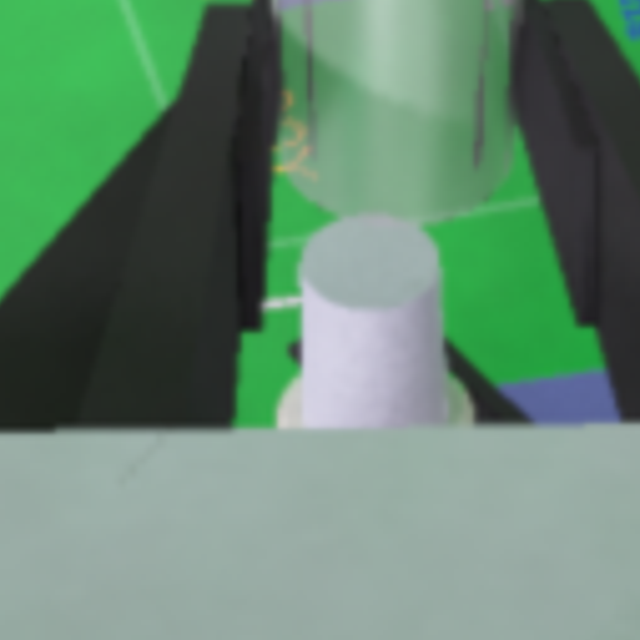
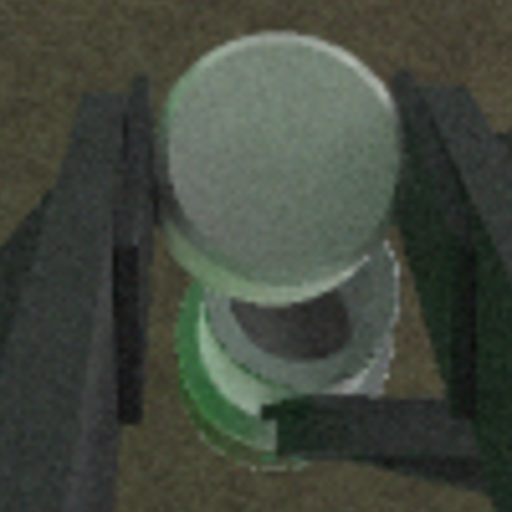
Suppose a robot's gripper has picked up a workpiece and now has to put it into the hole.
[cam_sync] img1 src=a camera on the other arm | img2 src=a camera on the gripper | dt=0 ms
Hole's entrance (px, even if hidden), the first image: (396, 144)
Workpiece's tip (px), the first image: (369, 261)
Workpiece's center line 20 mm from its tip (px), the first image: (375, 417)
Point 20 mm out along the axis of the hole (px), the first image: (396, 311)
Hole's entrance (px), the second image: (300, 287)
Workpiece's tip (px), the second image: (245, 227)
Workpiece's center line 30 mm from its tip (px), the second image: (282, 156)
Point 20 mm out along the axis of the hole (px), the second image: (312, 250)
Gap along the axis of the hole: 20 mm
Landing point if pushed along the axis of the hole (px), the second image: (240, 265)
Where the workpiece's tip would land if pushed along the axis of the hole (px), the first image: (367, 97)
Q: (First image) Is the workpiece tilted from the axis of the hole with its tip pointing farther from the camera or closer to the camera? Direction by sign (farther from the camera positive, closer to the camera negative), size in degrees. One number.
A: +4
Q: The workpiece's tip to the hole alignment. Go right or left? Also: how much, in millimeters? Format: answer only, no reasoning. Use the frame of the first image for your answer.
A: Right, 2 mm
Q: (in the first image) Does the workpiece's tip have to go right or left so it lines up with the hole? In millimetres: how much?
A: Right, 2 mm
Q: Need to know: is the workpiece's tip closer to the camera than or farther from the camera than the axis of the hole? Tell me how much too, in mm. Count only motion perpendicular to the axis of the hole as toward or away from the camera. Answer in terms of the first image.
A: Farther, 6 mm
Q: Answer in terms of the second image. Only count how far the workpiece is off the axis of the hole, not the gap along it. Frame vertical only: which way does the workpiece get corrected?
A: Toward the bottom
